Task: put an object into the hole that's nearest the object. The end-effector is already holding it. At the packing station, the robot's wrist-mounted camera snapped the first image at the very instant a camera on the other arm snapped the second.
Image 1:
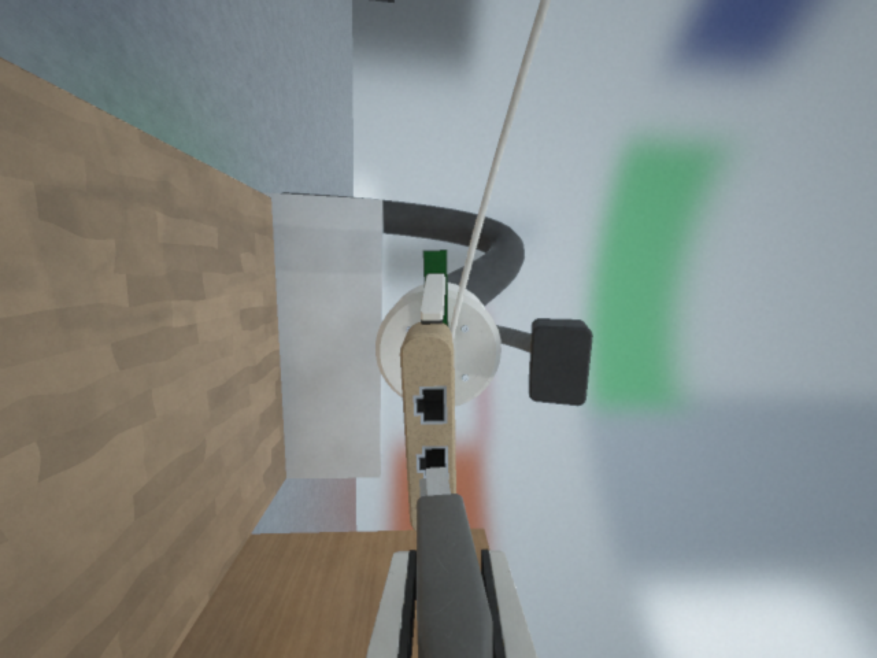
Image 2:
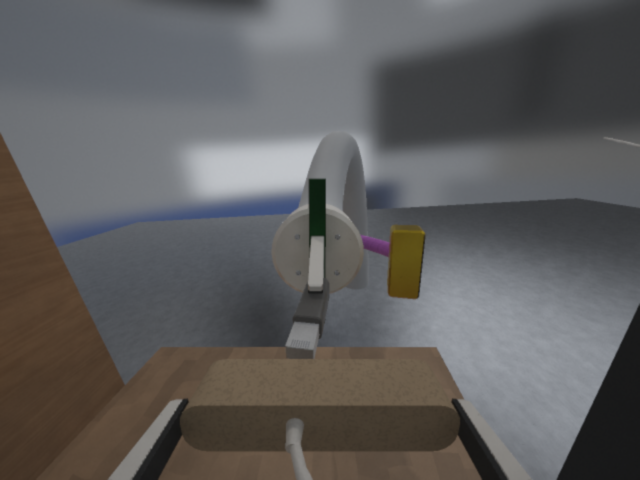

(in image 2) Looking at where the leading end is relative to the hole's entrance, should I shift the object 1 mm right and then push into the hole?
Not yet. Tilt the object's back end 8° left and 6° away from the camera, pivoting on its leading end. Then make that move, and slide it straight in.
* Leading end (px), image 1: [436, 484]
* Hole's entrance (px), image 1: [435, 463]
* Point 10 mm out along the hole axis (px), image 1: [434, 484]
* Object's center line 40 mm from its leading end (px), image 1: [450, 605]
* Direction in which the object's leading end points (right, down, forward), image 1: [-0.08, -0.10, 0.99]
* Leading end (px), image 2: [299, 354]
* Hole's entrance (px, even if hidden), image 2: [300, 373]
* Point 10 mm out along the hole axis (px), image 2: [302, 353]
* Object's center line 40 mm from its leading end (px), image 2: [316, 297]
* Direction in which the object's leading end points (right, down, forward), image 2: [-0.15, 0.34, -0.93]
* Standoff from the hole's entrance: 9 mm
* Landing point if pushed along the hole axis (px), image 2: [297, 372]
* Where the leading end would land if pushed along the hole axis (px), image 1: [436, 466]
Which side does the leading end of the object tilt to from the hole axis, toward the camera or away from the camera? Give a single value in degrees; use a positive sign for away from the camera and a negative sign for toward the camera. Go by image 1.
9
